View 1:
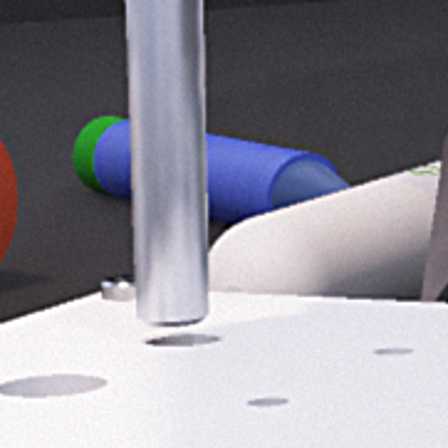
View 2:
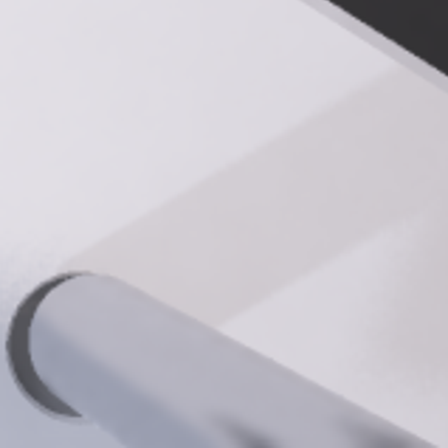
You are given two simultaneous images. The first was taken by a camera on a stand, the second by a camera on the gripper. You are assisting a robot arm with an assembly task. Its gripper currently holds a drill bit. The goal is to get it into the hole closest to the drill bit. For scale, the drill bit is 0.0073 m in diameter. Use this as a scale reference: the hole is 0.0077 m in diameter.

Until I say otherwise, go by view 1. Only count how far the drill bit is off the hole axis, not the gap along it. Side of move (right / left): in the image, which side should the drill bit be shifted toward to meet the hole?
Right

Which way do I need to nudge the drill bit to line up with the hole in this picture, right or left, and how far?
Right, 0.9 mm

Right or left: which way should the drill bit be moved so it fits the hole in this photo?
right
